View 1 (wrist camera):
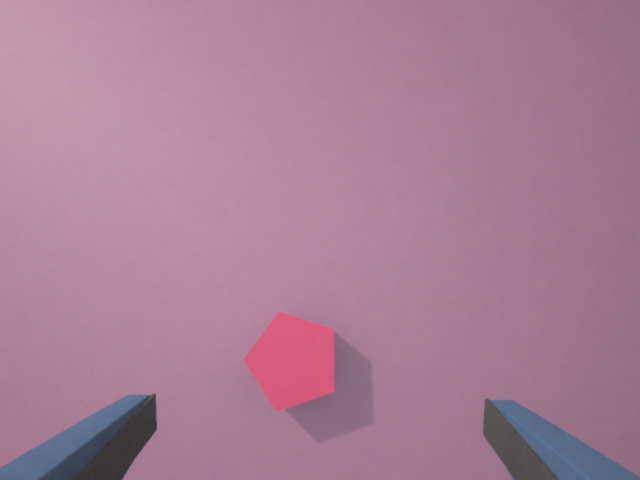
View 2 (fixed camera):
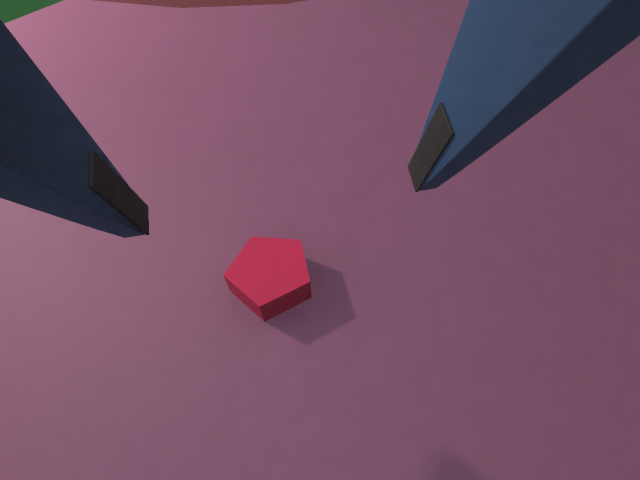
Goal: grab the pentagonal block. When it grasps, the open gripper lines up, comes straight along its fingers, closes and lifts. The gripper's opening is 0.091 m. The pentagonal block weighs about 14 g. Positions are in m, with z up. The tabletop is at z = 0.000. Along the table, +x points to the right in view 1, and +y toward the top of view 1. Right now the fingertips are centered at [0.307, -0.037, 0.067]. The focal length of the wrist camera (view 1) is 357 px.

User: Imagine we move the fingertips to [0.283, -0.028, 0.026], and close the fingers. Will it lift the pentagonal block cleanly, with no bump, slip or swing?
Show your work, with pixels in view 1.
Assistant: Open fingertips: [145, 364] and [374, 367]
Their height above the table: 0.026 m
Way in: clear.
Between the pads: nothing. They close 0.010 m short of it.
Answer: No.

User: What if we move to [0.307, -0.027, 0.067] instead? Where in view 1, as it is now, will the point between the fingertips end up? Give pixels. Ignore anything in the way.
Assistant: [319, 376]

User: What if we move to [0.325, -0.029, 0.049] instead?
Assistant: [375, 375]

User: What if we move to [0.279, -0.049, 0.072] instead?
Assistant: [212, 469]
